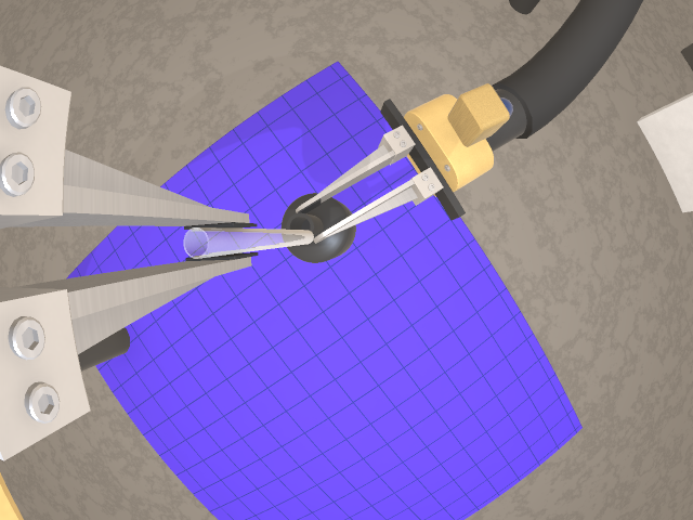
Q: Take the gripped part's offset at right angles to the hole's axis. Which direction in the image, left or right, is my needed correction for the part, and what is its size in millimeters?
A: Left, 9 mm

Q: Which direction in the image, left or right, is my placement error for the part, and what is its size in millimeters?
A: Right, 9 mm

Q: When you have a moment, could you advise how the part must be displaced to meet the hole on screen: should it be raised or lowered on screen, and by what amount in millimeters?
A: Raised, 6 mm

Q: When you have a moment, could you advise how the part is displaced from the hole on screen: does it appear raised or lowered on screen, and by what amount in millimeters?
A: Lowered, 6 mm

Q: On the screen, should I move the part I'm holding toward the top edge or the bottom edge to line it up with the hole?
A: top
